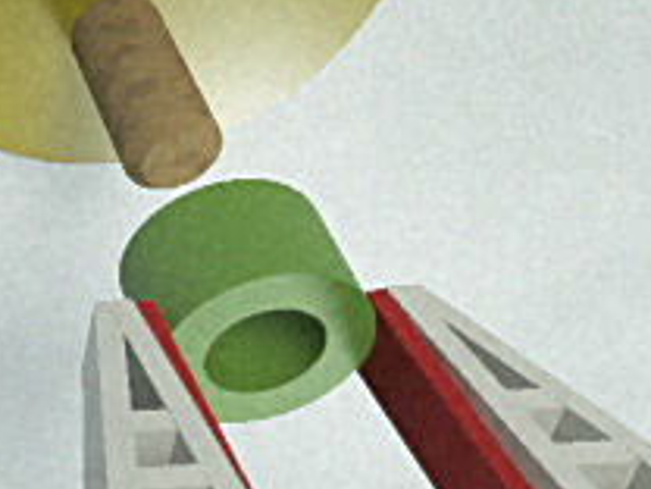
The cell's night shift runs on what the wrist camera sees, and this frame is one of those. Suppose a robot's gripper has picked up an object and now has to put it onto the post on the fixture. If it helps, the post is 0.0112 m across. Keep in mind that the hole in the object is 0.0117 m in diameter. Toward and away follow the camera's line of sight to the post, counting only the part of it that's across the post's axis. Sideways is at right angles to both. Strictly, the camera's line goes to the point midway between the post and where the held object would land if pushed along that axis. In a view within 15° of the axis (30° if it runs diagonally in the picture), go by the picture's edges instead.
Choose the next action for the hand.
It's lined up and straight, so guide it straight on.
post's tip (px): [177, 161]
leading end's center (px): [218, 253]
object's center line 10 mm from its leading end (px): [250, 322]
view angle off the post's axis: 43.8 degrees
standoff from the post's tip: 15.1 mm
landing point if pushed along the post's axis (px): [174, 162]
